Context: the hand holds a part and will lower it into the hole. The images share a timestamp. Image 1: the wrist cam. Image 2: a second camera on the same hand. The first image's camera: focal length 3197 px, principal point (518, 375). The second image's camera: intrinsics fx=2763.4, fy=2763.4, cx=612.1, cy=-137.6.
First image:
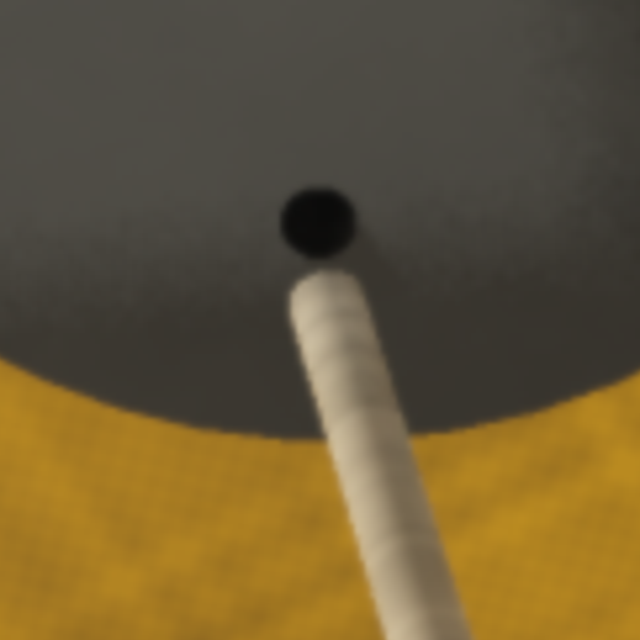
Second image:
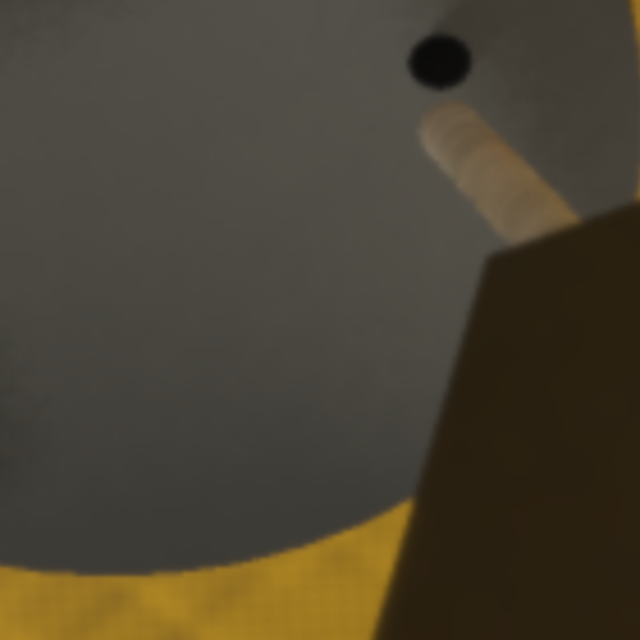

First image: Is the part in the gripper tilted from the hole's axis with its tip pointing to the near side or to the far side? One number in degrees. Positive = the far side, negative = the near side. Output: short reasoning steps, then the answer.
Tip at (325, 297)
20 mm back along its center line: (400, 543)
If it were straight, that would be at (332, 455)
The difference has a component of 101.7 px to the far side
At about 17.42 px/mm, that's 101.7 / 17.42 = 5.8 mm
Its tail end leans asin(5.8 / 20) = 17° that way, so its tip points to the near side
So: -17

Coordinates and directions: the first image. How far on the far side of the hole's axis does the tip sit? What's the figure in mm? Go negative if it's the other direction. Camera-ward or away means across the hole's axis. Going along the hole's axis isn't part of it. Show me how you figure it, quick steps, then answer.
The first image: tip at (325, 297), hole at (318, 223)
The second image: tip at (447, 128), hole at (440, 62)
Let g be the gap along the axis, d the offset away from the first image's camera, and s the offset to the right in the first image
s ≈ 0.2 mm
In the first image it looks 4.2 mm out along the axis: 0.38 g + 0.93 d = 4.2
In the second image it looks 4.6 mm out along the axis: 0.48 g - 0.27 d - 0.83 s = 4.6
Solving: g = 10.1 mm, d = 0.4 mm
So: 0.4

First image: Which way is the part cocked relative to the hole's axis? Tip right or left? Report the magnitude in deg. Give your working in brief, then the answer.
Tip at (325, 297)
20 mm back along its center line: (400, 543)
If it were straight, that would be at (332, 455)
The difference has a component of 65.2 px right
At about 19.58 px/mm, that's 65.2 / 19.58 = 3.3 mm
Its tail end leans asin(3.3 / 20) = 9° that way, so its tip points left
So: Left, 9°
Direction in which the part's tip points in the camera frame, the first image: [-0.24, -0.65, 0.72]
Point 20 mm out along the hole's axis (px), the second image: (444, 210)
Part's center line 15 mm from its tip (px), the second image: (503, 188)
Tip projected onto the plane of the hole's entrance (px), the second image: (445, 58)
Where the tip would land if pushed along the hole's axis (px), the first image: (322, 230)
